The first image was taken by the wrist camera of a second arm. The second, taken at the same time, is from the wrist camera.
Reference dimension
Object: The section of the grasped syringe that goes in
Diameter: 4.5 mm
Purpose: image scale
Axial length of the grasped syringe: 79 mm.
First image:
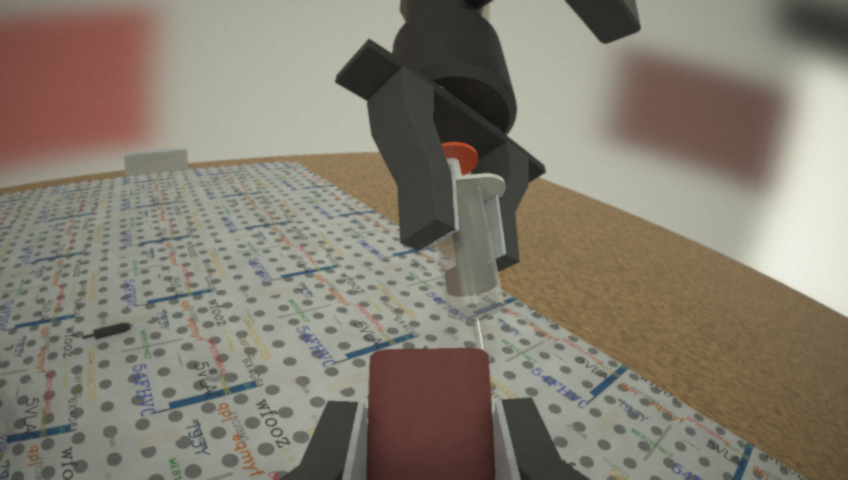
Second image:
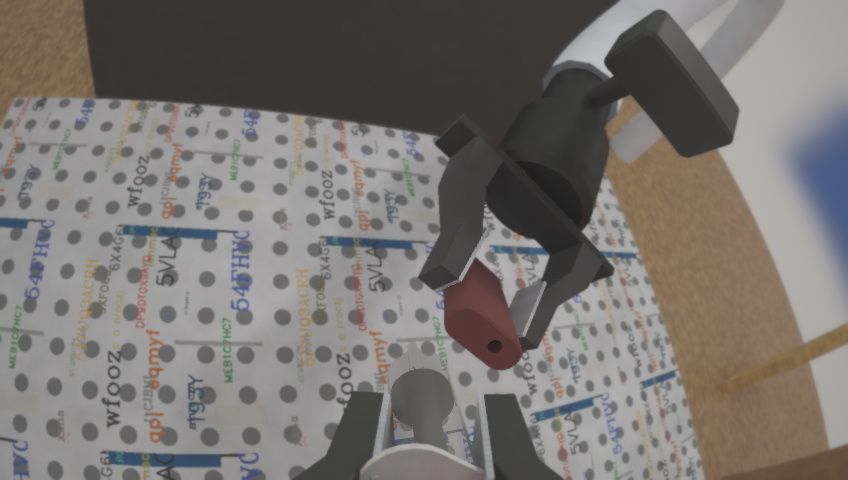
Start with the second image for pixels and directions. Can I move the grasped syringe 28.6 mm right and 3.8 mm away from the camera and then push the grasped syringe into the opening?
Not yet. Swing the grasped syringe's rear end 9° left, pivoting on its tip. Then make that move, and guide it straight in.
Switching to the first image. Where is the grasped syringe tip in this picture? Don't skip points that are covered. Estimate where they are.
(484, 360)
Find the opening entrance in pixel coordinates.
(413, 354)
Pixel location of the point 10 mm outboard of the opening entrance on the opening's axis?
(413, 321)
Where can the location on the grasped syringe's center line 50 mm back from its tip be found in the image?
(460, 224)
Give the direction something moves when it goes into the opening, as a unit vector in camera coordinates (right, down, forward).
[0.01, 0.85, -0.53]
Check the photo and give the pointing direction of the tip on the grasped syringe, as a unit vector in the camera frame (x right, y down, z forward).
[0.12, 0.89, -0.43]
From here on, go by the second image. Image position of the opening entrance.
(495, 346)
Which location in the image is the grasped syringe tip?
(412, 346)
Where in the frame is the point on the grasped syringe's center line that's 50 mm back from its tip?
(432, 452)
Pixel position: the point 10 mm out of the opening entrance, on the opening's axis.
(498, 362)
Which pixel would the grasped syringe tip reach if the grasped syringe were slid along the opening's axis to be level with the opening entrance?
(412, 342)
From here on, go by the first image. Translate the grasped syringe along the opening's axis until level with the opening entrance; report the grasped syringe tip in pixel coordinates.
(485, 368)
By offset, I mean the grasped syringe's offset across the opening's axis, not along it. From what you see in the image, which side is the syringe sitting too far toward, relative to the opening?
The right
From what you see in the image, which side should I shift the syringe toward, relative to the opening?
The left
